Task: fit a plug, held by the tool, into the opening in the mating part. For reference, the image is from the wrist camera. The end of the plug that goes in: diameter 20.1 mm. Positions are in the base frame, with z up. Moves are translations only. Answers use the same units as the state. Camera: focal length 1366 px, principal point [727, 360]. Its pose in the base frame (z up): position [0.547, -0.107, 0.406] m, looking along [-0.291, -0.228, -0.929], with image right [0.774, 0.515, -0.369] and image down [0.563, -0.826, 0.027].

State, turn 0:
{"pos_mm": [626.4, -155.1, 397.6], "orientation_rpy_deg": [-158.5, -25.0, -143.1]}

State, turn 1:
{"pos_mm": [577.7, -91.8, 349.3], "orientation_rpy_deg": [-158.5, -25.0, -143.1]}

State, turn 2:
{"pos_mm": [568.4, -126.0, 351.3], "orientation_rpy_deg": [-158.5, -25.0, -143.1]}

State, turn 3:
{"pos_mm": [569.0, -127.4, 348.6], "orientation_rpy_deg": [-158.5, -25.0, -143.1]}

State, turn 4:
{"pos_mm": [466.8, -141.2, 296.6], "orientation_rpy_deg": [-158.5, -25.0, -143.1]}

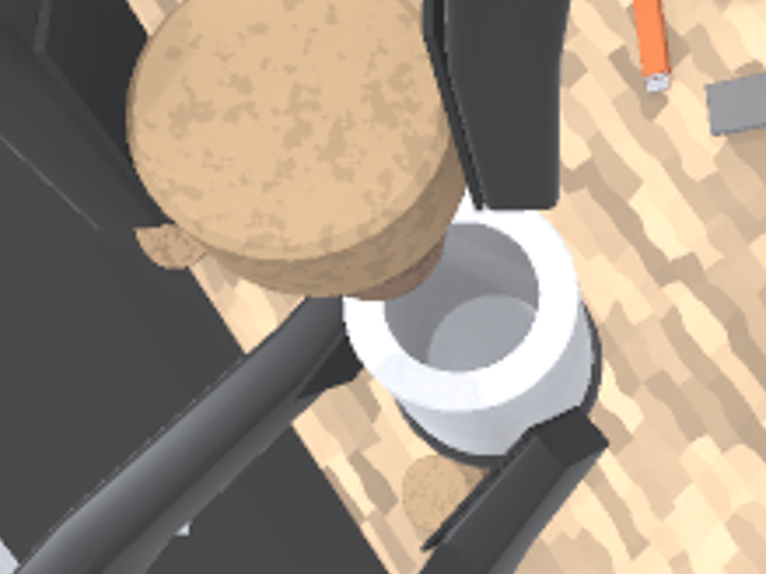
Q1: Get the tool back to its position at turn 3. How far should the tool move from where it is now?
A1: [102.2, 13.8, 52.0]
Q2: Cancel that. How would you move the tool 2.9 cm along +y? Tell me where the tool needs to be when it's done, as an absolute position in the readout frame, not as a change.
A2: [466.8, -112.2, 296.6]
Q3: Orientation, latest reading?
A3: [-158.5, -25.0, -143.1]
